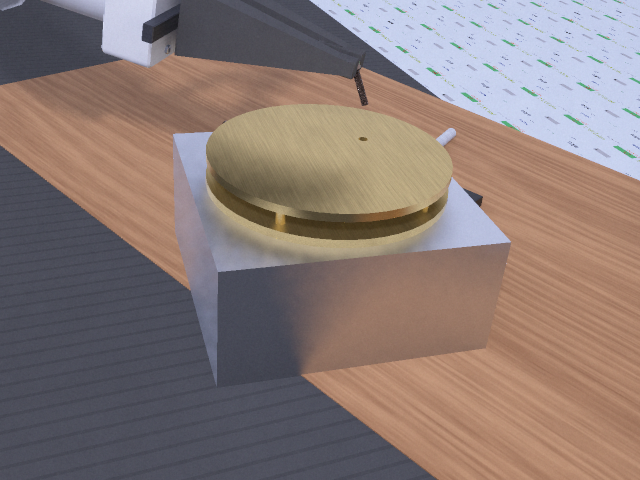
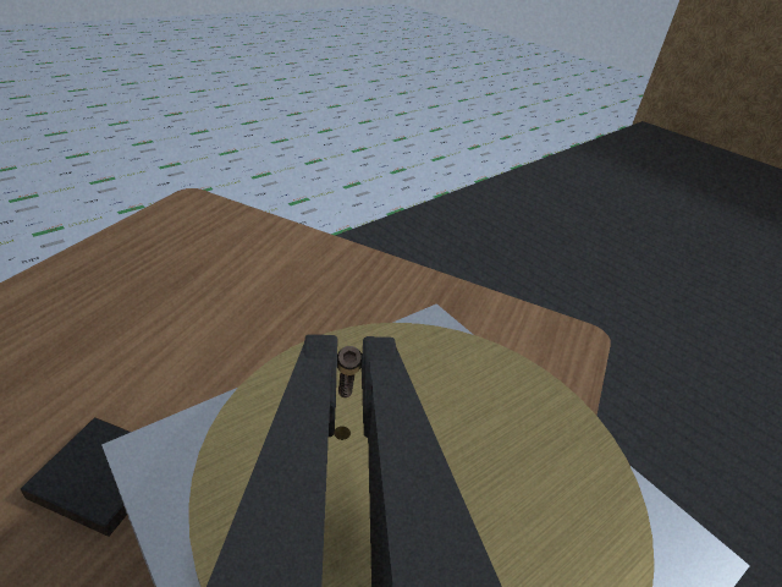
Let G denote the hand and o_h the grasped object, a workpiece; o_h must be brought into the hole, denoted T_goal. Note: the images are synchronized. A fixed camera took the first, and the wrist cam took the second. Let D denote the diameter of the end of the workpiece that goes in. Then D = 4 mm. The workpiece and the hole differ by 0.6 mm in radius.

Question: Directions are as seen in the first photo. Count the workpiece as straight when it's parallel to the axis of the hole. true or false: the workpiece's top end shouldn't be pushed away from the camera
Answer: true
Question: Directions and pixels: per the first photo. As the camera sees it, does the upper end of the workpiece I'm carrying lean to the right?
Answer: No
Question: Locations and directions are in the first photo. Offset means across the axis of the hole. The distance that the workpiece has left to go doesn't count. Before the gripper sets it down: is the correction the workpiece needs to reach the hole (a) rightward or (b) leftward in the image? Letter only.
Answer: a
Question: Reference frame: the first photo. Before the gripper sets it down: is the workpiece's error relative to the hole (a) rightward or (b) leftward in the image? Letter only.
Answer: b
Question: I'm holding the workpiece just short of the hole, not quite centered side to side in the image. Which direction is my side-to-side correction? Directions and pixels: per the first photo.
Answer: Rightward.
